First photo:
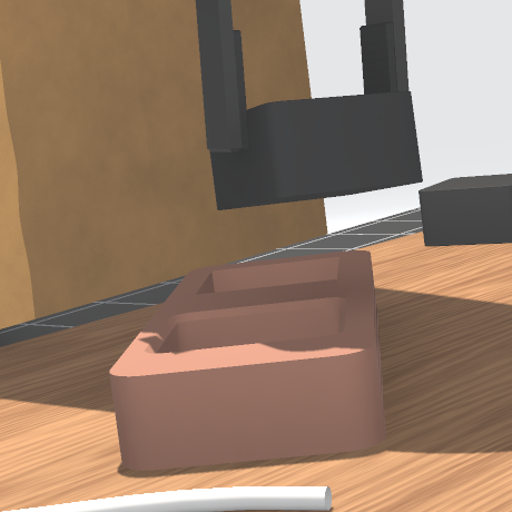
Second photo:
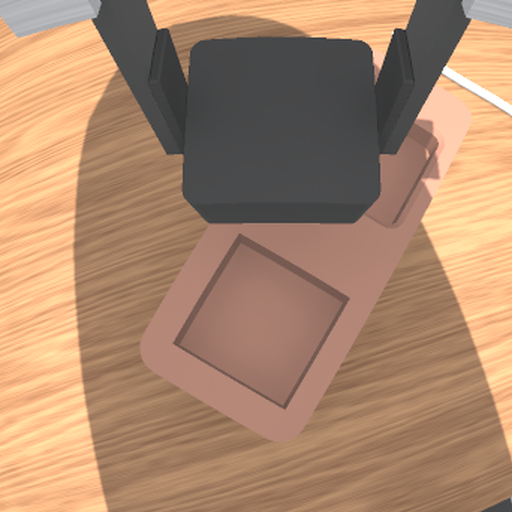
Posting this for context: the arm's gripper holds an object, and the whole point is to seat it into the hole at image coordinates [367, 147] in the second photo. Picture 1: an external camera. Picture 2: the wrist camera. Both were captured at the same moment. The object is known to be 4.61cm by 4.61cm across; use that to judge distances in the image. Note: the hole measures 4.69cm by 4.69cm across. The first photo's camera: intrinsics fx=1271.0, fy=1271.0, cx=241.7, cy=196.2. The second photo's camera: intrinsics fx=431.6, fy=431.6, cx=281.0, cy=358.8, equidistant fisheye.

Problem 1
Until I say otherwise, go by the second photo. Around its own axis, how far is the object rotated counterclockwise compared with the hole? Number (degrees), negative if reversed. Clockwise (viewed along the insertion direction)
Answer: 31

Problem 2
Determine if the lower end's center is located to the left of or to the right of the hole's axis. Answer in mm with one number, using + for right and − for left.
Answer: -26.6

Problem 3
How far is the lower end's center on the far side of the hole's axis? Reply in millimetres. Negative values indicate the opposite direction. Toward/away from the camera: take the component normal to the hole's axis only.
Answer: -27.2

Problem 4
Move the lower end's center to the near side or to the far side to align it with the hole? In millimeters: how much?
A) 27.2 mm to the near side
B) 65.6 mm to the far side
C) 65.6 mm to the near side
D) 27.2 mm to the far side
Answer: D

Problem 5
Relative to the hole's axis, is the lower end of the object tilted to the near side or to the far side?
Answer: far side

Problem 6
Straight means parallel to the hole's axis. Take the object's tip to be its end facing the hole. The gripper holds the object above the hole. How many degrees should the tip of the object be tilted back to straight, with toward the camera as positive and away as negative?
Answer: +8°
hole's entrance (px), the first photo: [250, 323]
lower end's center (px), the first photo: [317, 196]
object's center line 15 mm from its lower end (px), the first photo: [310, 145]
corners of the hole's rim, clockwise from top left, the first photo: [176, 315], [339, 297], [336, 333], [149, 352]
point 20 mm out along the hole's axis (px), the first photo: [241, 249]
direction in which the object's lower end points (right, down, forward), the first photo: [0.13, 0.99, -0.03]
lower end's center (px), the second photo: [281, 148]
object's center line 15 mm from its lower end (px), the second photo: [281, 128]
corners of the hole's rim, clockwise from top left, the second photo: [341, 78], [443, 138], [394, 227], [281, 161]
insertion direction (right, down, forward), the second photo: [-0.05, -0.01, 1.00]
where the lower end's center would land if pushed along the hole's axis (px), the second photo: [277, 184]
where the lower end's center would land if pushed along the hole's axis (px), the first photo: [329, 293]
